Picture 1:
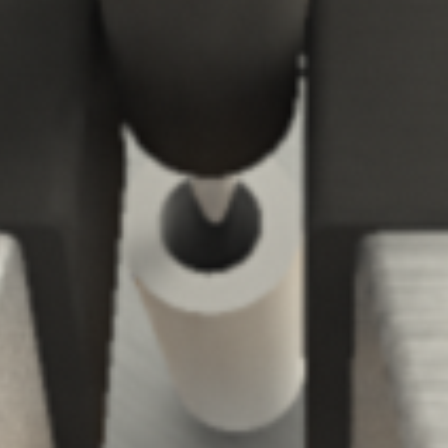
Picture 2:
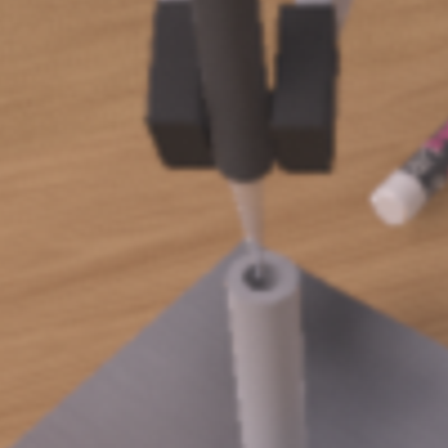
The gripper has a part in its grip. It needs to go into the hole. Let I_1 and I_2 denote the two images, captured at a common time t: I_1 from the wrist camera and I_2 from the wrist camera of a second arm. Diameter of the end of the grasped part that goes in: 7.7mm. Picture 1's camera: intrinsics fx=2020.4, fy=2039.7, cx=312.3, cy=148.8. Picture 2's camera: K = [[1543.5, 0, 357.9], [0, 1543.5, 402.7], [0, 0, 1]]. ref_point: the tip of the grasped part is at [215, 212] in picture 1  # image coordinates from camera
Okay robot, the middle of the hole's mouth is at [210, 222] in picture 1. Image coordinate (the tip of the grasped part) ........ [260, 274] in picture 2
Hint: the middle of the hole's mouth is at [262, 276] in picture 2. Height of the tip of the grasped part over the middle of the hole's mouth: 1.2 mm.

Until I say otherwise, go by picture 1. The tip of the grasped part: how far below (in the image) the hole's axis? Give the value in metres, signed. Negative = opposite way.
-0.0006
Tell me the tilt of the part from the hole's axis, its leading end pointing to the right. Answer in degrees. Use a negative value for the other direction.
-2
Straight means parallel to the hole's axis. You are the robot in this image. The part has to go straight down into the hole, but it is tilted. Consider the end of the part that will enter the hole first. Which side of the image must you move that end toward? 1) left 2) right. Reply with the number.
2
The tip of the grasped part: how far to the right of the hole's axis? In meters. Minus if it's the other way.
0.0004
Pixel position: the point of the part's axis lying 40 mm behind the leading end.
[207, 53]
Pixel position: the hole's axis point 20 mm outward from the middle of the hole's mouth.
[197, 155]
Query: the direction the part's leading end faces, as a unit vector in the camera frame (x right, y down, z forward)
[-0.03, 0.29, 0.96]
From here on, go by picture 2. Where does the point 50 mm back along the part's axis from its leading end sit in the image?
[237, 90]
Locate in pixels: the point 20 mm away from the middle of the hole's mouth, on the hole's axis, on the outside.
[257, 209]
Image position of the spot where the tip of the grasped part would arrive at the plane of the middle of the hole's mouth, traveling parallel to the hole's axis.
[260, 278]
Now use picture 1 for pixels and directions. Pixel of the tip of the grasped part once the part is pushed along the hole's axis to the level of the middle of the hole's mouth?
[215, 216]
